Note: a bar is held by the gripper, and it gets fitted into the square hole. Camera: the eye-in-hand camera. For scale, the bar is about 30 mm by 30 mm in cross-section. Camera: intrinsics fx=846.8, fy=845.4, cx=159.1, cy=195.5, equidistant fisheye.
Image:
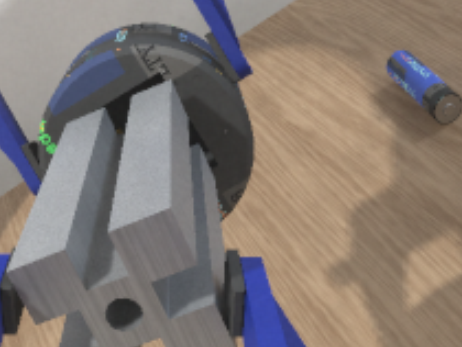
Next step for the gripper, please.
Roll the bar 8° counterclockwise, as seen from its back end. Then guide it straight in.
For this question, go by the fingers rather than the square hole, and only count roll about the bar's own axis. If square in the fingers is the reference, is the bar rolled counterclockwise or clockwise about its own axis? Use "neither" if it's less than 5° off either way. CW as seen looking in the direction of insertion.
counterclockwise
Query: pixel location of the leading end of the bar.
(141, 151)
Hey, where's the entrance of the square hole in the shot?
(141, 147)
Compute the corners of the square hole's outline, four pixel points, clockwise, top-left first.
(63, 129), (159, 71), (218, 165), (124, 218)
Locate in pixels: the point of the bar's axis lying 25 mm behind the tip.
(137, 184)
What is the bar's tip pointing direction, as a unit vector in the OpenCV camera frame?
[0.01, -0.36, 0.93]
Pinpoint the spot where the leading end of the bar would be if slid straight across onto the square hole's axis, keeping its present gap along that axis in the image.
(140, 151)
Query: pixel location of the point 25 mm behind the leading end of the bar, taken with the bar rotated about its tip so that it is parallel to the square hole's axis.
(137, 183)
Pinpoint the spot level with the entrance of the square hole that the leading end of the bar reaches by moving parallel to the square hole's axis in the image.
(141, 147)
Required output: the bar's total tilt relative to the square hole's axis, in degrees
1
